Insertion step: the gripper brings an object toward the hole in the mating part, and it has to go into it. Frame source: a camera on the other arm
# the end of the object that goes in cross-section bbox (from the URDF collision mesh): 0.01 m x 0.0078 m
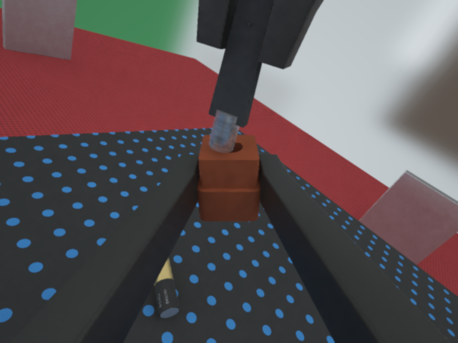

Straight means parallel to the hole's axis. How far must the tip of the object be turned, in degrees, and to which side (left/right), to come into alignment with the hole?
14 degrees, right

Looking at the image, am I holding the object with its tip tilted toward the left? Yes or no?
Yes

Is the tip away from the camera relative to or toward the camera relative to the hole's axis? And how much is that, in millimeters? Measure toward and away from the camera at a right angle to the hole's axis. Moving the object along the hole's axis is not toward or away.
toward, 2.9 mm

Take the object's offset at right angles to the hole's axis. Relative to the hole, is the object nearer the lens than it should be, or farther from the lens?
Nearer

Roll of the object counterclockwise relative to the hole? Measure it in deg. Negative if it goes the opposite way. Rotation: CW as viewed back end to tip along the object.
-22
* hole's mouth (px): (228, 146)
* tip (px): (220, 146)
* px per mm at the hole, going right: 2.4
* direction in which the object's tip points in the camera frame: [-0.24, 0.82, 0.53]
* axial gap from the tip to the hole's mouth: 1.2 mm
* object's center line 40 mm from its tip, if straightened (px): (218, 33)
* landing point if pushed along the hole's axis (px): (221, 149)
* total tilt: 14°
